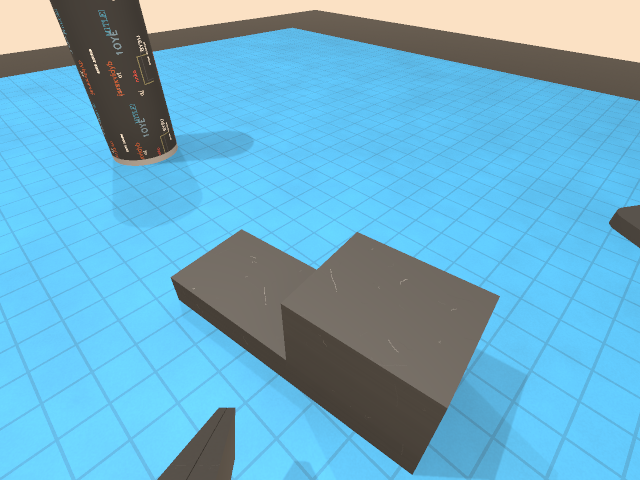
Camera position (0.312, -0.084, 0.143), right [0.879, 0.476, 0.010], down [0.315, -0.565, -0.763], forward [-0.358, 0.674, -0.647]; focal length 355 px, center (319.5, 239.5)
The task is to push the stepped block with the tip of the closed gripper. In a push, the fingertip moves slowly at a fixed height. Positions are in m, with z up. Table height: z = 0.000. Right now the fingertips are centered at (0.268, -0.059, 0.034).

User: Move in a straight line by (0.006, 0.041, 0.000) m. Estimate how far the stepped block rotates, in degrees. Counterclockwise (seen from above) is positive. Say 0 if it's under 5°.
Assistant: 0
